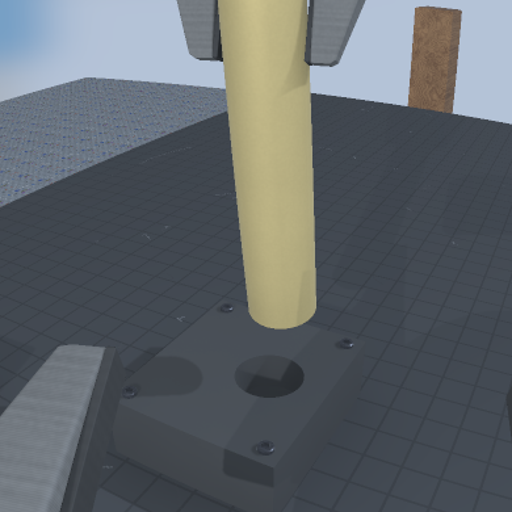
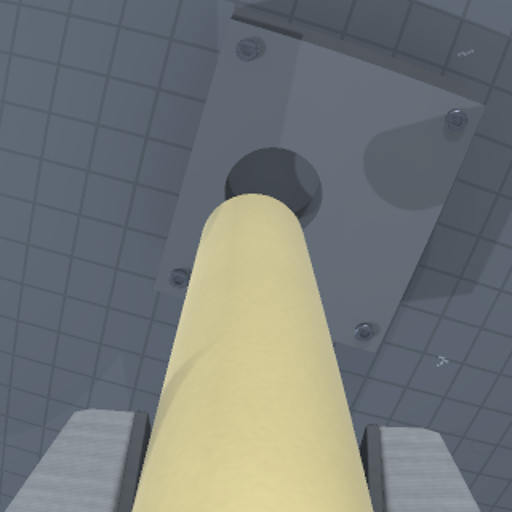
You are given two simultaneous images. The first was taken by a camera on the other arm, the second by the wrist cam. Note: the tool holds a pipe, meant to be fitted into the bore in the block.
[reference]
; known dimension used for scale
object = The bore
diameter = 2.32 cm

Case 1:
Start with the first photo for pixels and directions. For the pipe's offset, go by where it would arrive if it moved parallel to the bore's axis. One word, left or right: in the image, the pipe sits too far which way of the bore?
right
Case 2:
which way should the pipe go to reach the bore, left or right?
left
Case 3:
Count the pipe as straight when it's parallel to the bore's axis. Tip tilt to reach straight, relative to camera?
9° toward the camera.
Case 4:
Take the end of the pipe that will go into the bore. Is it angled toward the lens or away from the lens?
Away from the lens
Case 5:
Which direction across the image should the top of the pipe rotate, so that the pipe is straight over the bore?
Right
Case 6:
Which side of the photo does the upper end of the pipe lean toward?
The left.
